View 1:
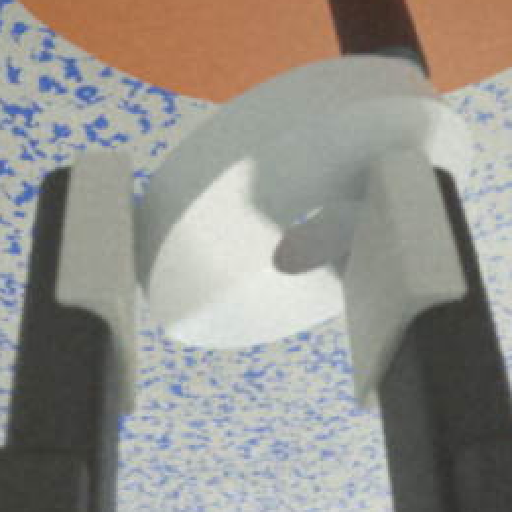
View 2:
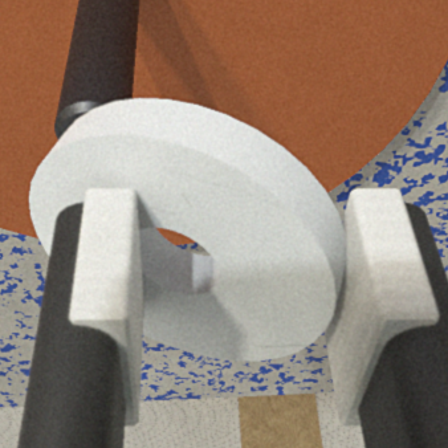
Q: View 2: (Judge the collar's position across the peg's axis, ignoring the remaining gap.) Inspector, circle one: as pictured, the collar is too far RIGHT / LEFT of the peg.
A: Right

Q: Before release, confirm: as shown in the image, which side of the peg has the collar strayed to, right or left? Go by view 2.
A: Right

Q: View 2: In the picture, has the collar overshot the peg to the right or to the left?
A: It has overshot to the right.

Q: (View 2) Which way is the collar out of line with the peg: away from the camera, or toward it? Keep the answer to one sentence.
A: It is out of line toward the camera.

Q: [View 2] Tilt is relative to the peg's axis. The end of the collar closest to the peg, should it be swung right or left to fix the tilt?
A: It should be swung left.

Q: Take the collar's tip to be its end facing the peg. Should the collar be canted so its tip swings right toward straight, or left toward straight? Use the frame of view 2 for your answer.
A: Left

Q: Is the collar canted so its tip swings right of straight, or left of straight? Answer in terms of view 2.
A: Right
